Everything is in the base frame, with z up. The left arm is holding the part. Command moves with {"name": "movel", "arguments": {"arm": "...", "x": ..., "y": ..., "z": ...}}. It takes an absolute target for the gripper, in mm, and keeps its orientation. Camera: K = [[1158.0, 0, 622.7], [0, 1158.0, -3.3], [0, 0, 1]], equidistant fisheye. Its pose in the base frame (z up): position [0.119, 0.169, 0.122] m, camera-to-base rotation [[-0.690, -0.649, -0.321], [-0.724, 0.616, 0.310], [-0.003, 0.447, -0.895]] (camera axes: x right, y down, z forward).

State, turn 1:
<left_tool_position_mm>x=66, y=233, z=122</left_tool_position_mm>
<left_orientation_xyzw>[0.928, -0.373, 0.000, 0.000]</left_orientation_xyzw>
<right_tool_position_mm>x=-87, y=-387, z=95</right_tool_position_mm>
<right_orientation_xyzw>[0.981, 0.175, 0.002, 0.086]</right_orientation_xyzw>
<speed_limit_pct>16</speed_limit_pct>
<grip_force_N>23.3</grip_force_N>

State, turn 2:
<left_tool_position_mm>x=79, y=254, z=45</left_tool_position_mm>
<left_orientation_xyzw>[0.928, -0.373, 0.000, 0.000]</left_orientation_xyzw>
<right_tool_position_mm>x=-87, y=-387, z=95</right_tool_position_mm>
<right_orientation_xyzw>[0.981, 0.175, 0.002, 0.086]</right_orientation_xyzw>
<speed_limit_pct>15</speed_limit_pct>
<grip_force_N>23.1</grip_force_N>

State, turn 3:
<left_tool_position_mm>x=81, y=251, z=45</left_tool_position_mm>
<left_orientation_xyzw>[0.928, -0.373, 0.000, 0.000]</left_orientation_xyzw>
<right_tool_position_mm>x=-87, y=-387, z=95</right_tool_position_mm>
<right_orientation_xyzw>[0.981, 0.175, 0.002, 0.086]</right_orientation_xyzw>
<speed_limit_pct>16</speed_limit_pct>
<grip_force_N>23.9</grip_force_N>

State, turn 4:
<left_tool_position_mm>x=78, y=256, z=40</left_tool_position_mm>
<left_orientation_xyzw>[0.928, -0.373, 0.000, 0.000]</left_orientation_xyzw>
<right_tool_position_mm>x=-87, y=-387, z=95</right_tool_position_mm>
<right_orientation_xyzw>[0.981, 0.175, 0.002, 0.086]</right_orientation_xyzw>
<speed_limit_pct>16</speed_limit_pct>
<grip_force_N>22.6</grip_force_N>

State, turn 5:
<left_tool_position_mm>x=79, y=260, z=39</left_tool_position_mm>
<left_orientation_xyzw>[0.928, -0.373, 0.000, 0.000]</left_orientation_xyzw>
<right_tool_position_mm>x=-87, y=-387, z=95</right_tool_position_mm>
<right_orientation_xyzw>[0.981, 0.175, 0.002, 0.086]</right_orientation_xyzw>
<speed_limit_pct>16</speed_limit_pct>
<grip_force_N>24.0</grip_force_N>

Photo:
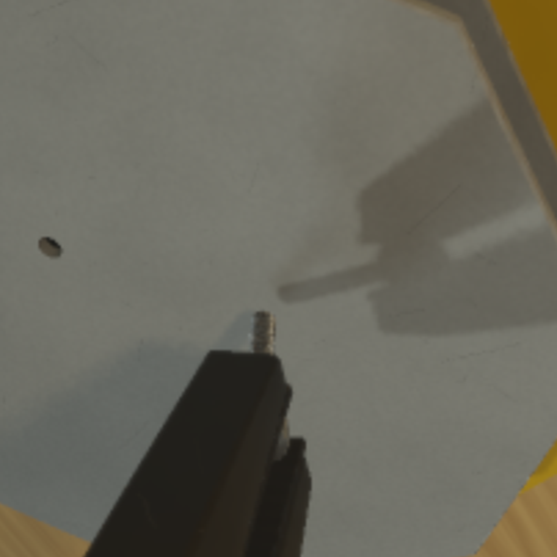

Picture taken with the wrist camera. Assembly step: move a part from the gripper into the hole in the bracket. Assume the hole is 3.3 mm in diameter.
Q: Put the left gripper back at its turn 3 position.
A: {"name": "movel", "arguments": {"arm": "left", "x": 81, "y": 251, "z": 45}}

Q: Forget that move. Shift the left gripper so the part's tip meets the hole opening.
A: {"name": "movel", "arguments": {"arm": "left", "x": 103, "y": 276, "z": 36}}
